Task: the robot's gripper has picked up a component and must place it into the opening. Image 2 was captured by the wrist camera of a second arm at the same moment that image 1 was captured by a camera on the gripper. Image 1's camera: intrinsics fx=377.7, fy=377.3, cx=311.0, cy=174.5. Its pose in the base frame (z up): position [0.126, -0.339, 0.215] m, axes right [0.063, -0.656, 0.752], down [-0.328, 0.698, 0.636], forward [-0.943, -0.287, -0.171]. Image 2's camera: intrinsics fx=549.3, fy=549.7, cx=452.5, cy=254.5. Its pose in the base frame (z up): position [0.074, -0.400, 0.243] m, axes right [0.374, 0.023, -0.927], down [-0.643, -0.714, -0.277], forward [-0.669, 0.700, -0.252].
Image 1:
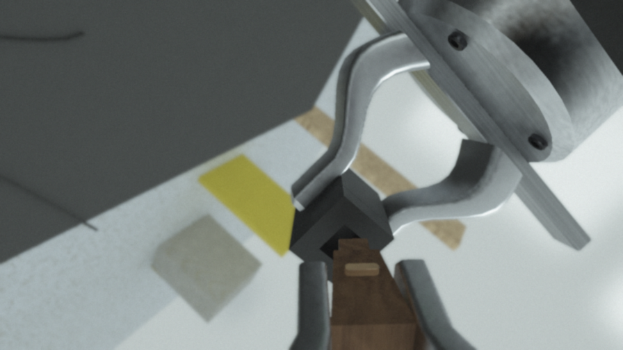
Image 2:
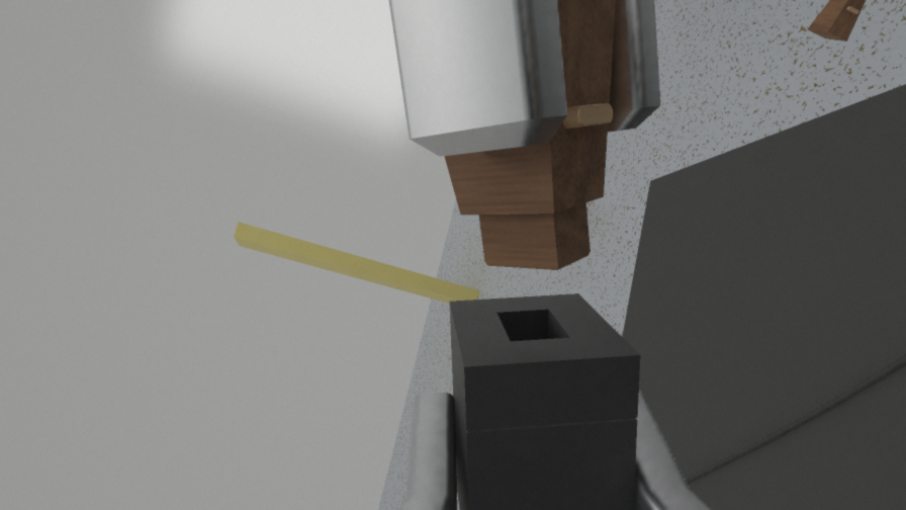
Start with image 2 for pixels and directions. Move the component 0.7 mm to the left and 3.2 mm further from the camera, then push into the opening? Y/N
No. Tilt the component's tail end 5.8° to the right, pivoting on its tip. Turn it 43.1° clockwise, as seen from its tail end. Then make that move, and push it straight in.

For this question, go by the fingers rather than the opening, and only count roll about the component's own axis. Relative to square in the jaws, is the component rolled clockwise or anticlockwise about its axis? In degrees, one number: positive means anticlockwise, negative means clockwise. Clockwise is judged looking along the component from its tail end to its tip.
0.0
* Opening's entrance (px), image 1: (341, 244)
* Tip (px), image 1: (352, 254)
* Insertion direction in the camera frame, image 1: [0.03, -0.35, 0.94]
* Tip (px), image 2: (537, 260)
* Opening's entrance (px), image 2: (530, 324)
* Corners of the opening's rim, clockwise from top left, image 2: (496, 312), (548, 309), (570, 337), (510, 341)
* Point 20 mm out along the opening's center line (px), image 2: (530, 153)
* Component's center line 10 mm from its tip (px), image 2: (527, 169)
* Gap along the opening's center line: 8.6 mm
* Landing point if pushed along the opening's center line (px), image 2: (537, 334)
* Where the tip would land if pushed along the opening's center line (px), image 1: (349, 236)

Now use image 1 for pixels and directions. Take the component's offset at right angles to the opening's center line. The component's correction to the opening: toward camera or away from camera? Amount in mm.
Away from camera, 2.2 mm.
